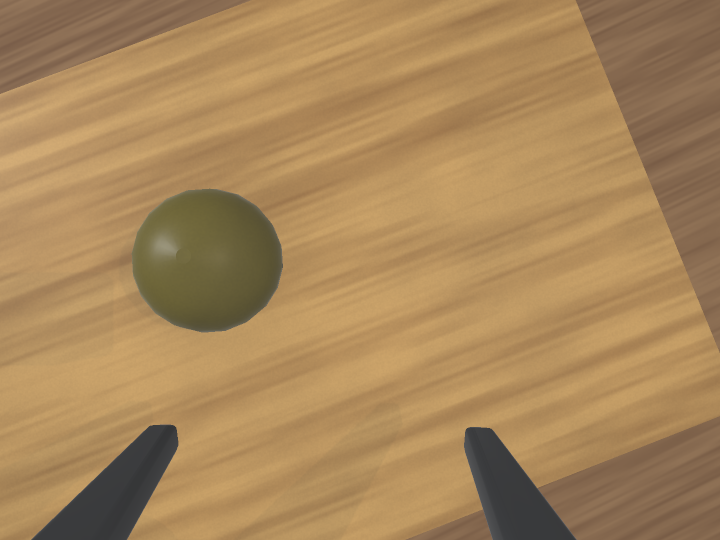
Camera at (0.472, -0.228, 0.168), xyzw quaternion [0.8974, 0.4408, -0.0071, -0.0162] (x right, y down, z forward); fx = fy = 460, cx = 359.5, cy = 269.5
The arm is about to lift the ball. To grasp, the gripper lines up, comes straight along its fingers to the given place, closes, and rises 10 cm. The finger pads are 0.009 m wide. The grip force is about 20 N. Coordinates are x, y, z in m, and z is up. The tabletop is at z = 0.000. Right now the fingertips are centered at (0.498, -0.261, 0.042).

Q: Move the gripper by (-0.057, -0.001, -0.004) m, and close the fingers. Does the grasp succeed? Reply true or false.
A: false

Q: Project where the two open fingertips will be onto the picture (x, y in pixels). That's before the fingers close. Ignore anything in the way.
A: (61, 271) and (335, 274)

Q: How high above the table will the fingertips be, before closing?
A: 0.037 m

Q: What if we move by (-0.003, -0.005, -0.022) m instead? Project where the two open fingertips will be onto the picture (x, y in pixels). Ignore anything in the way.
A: (188, 415) and (432, 417)
